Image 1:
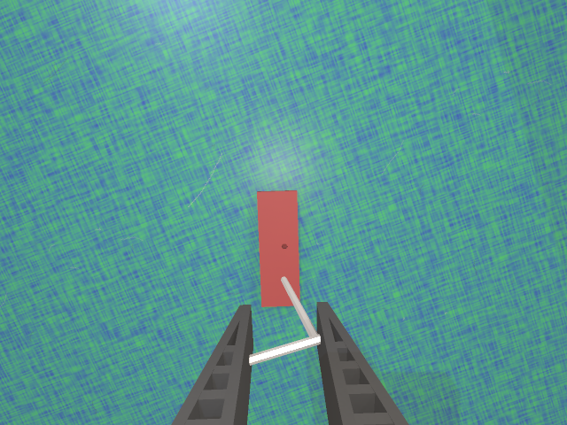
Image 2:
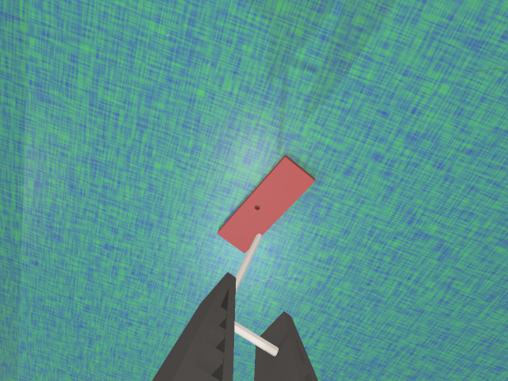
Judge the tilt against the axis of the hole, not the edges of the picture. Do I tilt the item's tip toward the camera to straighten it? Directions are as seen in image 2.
Yes.
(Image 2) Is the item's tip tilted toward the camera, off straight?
No.
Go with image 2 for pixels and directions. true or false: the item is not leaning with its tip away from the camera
false
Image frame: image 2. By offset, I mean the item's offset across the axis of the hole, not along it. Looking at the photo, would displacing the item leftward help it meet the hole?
Yes
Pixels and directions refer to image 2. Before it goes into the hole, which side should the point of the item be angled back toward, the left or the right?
It should be angled back toward the left.
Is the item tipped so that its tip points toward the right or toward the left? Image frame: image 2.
Its tip points toward the right.
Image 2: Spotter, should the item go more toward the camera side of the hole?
No
